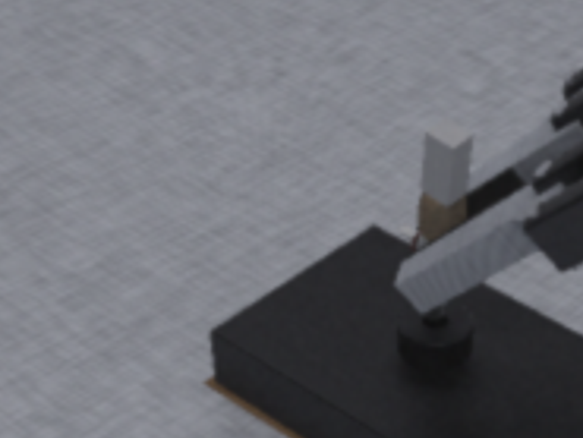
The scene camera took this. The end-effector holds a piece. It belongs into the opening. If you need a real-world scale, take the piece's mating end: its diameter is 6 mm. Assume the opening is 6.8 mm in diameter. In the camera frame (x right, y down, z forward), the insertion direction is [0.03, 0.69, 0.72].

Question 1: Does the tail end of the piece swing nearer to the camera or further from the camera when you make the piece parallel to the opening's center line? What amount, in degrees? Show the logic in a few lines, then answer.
Tip at (432, 311)
50 mm back along its center line: (447, 155)
If it were straight, that would be at (435, 140)
The difference has a component of 13.7 px nearer to the camera
At about 2.42 px/mm, that's 13.7 / 2.42 = 5.7 mm
Its tail end leans asin(5.7 / 50) = 7° that way, so its tip points further from the camera
So: 7 deg further

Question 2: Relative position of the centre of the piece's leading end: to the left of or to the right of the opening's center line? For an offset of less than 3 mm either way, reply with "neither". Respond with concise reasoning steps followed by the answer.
Tip at (432, 311), opening at (435, 320)
Gap along the axis ≈ 1.6 mm
Pushed straight in, it lands at (432, 316)
Its miss has a component of 3.3 px to the left
Scale that way ≈ 3.94 px/mm
Offset = 3.3 / 3.94 = 0.8 mm
So: neither

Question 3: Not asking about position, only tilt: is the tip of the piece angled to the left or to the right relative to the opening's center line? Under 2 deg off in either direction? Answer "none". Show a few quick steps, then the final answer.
Tip at (432, 311)
50 mm back along its center line: (447, 155)
If it were straight, that would be at (435, 140)
The difference has a component of 11.8 px to the right
At about 4.35 px/mm, that's 11.8 / 4.35 = 2.7 mm
Its tail end leans asin(2.7 / 50) = 3° that way, so its tip points to the left
So: Left

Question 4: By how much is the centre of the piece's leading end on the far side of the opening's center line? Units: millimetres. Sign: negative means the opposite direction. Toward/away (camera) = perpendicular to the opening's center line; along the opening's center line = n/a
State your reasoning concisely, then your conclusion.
Tip at (432, 311), opening at (435, 320)
Gap along the axis ≈ 1.6 mm
Pushed straight in, it lands at (432, 316)
Its miss has a component of 4.2 px further from the camera
Scale that way ≈ 2.47 px/mm
Offset = 4.2 / 2.47 = 1.7 mm
So: 1.7
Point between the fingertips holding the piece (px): (423, 257)
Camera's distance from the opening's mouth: 42.2 cm
